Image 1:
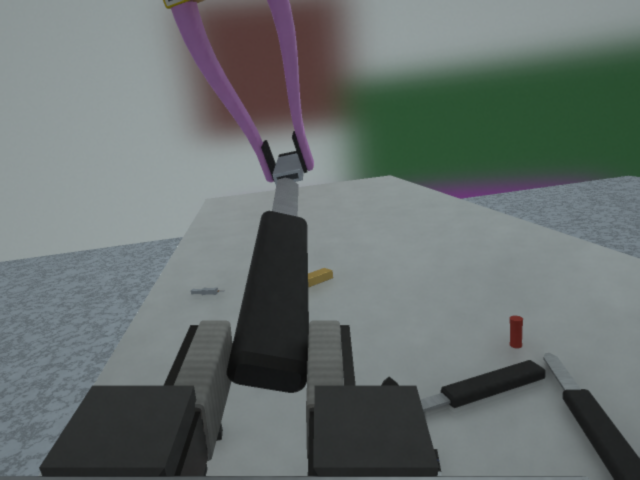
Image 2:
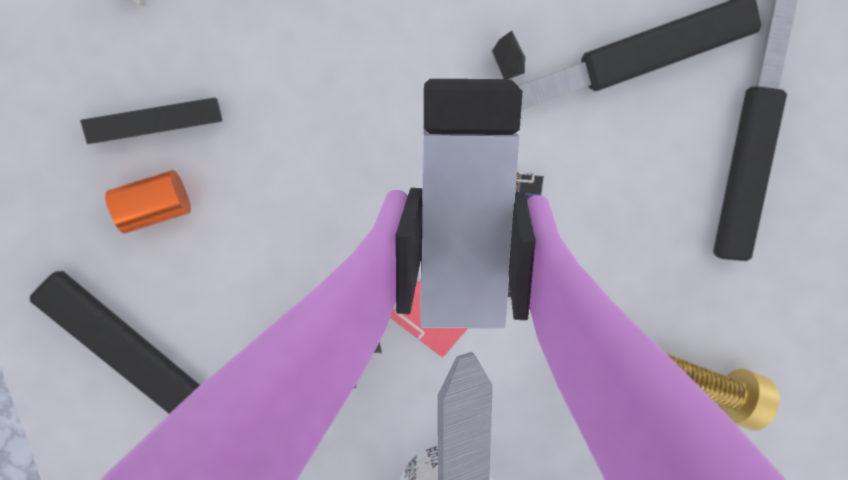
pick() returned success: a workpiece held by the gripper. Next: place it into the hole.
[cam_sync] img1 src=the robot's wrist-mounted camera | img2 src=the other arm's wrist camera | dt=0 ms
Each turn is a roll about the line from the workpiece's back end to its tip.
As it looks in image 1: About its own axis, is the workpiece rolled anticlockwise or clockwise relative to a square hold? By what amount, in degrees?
Clockwise, 14°

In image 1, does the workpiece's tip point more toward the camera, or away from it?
Away
